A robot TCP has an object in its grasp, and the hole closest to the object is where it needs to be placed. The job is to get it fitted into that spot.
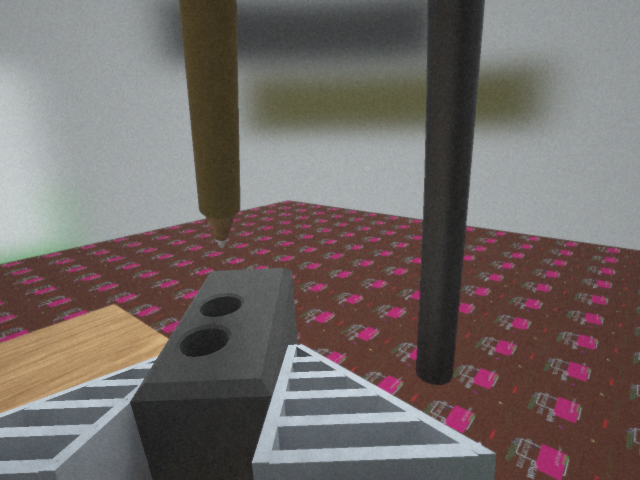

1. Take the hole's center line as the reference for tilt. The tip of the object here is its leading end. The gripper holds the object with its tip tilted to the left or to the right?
The tip is tilted to the left.
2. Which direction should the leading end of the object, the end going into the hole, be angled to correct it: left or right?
right
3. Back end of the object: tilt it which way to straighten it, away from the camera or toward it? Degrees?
Away from the camera, 17°
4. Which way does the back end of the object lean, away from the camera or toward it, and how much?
Toward the camera, 17 degrees.
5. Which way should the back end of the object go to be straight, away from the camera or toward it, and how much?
Away from the camera, 17 degrees.
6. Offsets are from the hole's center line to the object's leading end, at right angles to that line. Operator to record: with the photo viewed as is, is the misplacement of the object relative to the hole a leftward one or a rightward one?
Rightward
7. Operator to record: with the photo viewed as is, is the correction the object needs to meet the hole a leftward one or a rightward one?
Leftward
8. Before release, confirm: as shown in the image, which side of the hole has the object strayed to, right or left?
Right
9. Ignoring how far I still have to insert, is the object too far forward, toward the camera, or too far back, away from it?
It's too far back.
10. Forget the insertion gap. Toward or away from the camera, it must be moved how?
Toward the camera
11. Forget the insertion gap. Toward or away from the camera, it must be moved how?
Toward the camera
